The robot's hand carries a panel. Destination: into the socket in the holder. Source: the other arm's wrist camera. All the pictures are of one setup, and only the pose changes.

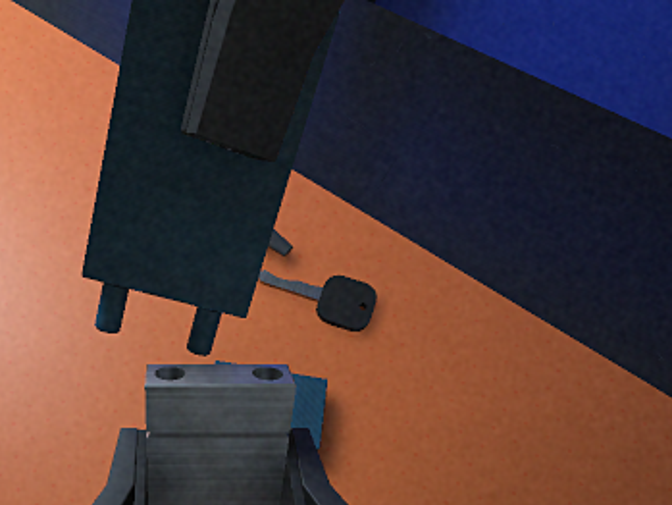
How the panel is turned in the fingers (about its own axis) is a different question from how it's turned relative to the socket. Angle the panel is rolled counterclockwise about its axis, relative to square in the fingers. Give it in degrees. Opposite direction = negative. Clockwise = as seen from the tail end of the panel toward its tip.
-23
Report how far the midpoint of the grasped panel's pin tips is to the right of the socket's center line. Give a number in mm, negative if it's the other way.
-14.2
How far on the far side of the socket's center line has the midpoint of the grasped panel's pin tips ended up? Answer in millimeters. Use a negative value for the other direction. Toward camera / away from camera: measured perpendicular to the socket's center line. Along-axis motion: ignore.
8.3

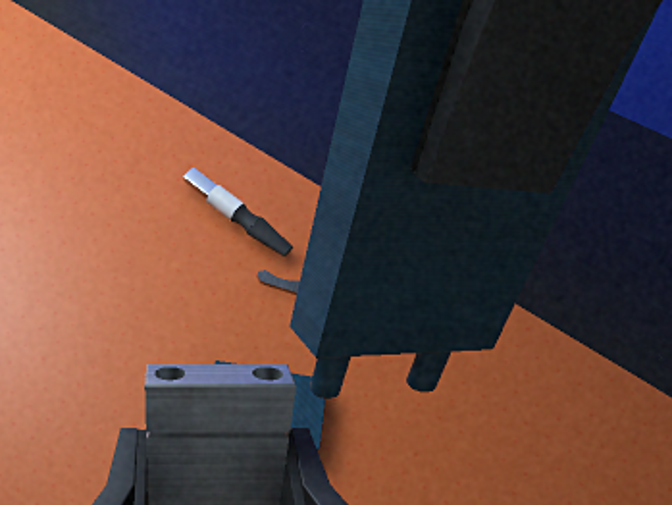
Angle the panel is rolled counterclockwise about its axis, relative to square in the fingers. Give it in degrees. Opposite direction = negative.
13
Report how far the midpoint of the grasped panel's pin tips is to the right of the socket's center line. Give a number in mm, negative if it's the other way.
30.2
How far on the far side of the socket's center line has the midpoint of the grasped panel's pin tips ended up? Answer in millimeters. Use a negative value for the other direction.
-5.1

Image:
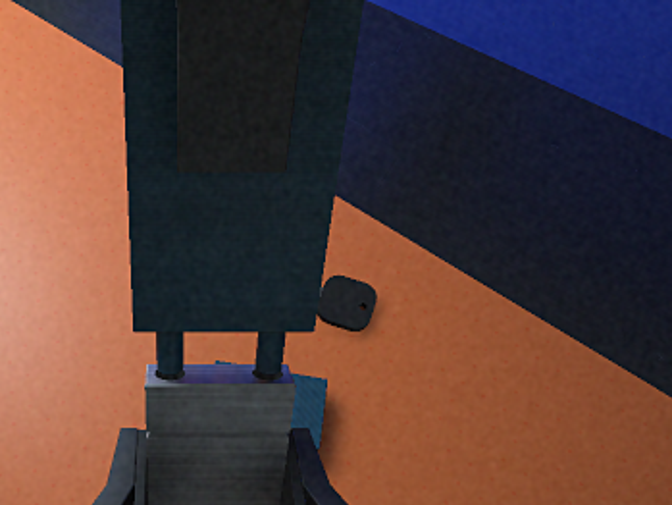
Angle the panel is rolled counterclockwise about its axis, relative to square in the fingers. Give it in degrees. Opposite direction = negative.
0
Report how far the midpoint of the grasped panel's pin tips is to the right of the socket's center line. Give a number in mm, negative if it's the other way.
0.0
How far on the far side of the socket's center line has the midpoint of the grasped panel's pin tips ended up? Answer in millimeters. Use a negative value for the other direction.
0.0

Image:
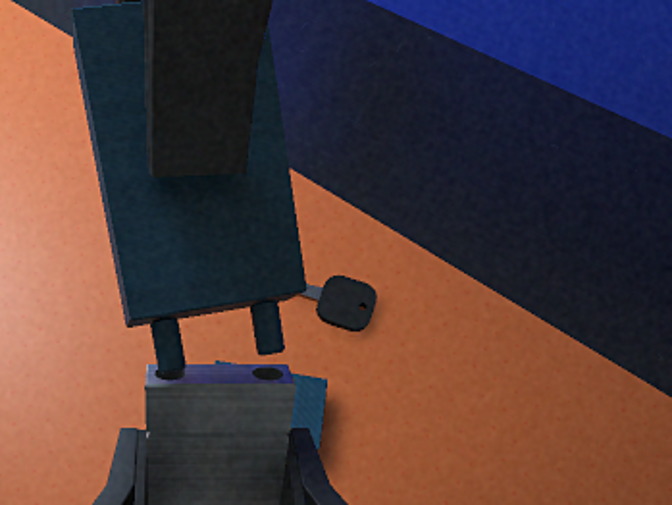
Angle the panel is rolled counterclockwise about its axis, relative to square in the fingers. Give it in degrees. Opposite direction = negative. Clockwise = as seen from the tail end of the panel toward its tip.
2
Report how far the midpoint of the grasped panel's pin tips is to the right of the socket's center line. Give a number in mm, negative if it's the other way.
0.7
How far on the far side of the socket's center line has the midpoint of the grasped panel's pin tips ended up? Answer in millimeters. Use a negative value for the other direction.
-3.8

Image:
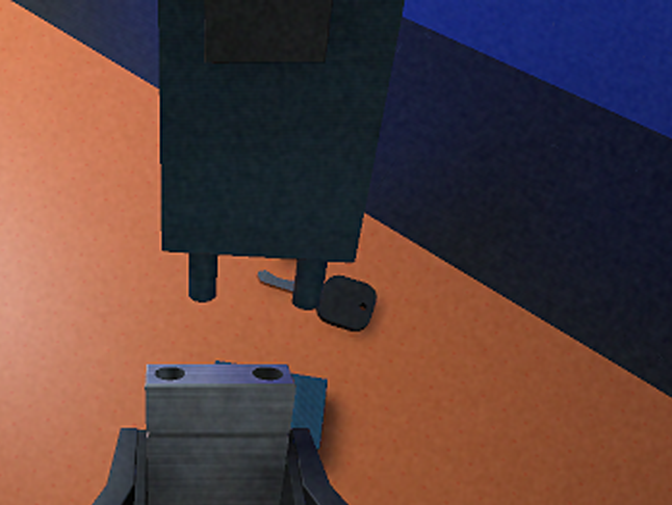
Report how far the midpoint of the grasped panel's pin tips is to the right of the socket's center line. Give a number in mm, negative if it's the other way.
6.0
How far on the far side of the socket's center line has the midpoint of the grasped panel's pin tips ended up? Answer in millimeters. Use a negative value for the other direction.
2.8

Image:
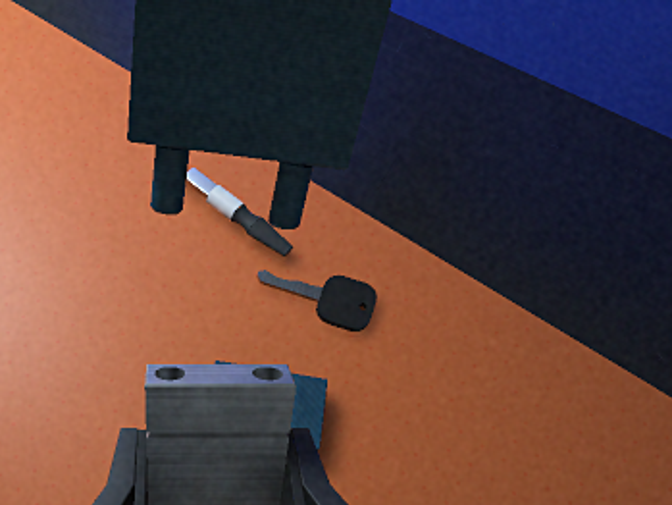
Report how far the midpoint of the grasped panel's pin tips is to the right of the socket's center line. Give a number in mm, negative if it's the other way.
-0.4
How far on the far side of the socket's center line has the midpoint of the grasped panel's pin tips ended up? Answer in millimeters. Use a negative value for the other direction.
-3.7

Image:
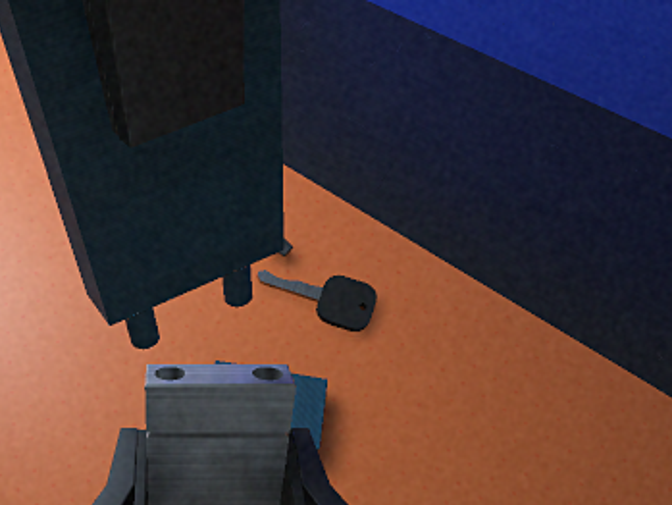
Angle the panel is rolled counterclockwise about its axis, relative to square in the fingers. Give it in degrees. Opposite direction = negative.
0
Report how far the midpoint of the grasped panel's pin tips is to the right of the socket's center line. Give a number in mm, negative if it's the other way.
-5.6
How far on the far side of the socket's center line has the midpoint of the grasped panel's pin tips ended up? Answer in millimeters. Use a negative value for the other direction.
-2.4

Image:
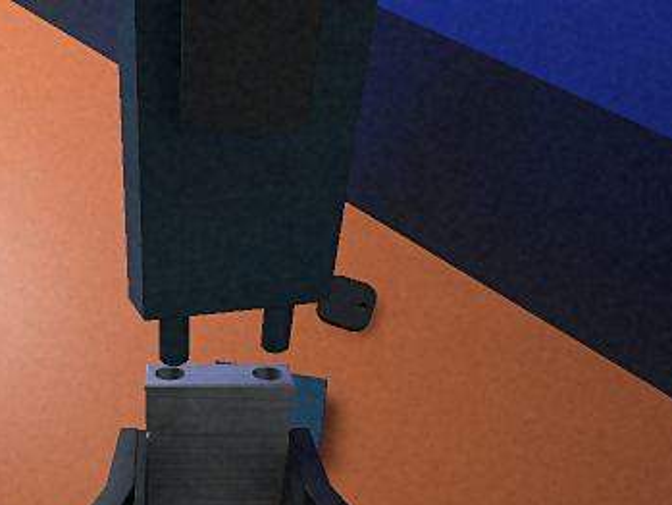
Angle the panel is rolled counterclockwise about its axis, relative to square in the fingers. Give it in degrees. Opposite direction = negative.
16
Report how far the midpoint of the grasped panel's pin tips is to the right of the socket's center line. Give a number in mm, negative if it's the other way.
1.1
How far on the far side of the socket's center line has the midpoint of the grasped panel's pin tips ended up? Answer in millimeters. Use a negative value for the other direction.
-7.4
